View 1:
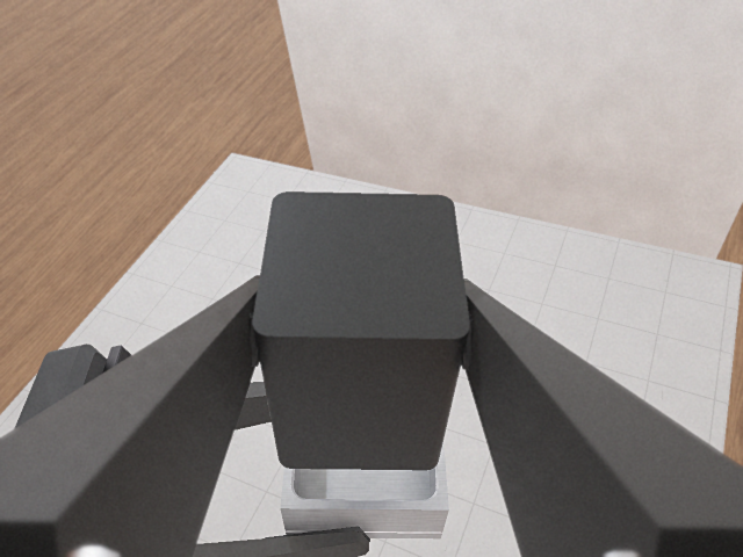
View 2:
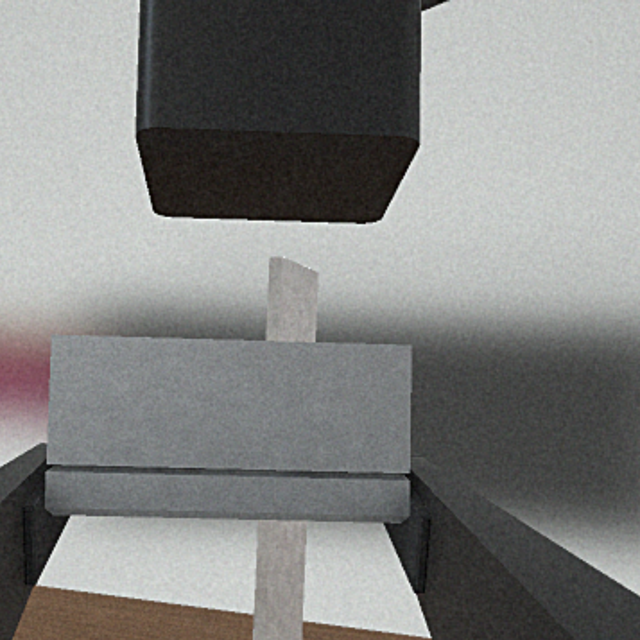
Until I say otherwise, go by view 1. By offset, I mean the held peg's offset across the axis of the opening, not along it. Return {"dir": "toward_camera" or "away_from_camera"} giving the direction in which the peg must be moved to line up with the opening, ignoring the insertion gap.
{"dir": "away_from_camera"}
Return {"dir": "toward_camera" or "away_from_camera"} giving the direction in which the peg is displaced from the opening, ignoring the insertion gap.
{"dir": "toward_camera"}
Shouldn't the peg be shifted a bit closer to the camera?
No
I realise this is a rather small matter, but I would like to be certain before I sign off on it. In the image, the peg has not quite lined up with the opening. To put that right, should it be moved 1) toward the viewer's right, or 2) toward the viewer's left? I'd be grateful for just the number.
1
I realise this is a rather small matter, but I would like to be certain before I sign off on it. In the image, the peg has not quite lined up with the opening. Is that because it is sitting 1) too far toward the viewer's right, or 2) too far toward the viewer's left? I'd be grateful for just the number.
2
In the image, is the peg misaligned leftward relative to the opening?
Yes
